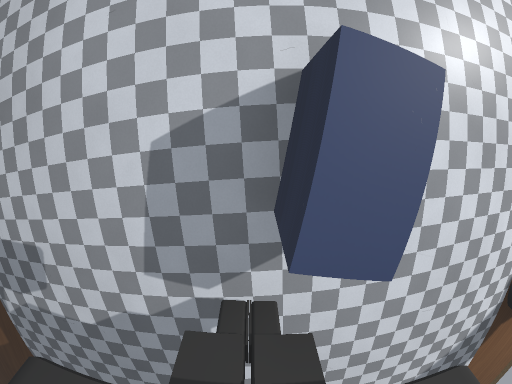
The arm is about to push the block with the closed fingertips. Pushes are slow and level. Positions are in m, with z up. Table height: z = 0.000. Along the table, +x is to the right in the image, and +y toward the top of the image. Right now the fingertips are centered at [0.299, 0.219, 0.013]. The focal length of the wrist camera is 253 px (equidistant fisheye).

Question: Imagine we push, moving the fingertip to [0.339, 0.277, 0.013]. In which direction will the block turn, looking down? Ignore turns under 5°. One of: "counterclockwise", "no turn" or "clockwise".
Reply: counterclockwise

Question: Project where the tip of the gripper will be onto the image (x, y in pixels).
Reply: [352, 180]
